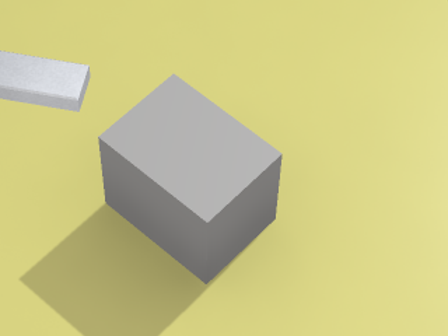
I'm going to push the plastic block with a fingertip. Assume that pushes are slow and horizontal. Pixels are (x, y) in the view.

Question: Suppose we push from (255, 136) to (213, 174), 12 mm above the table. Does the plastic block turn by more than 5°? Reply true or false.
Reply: false
